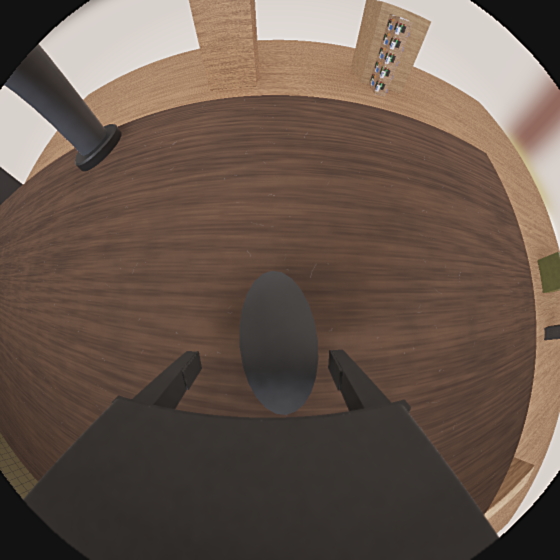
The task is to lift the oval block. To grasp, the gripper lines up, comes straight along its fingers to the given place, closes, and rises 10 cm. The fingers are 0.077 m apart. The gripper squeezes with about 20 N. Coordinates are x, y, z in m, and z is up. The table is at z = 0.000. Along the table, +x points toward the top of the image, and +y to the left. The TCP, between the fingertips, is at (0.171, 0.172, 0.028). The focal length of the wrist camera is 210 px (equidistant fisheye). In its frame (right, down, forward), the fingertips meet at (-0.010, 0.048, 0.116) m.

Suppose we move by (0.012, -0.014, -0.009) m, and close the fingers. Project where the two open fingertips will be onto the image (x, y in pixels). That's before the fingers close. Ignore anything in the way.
(226, 341) and (346, 337)

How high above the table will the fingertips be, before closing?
0.020 m

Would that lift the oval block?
Yes

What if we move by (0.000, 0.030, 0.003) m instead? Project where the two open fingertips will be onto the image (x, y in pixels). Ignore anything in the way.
(156, 355) and (277, 362)
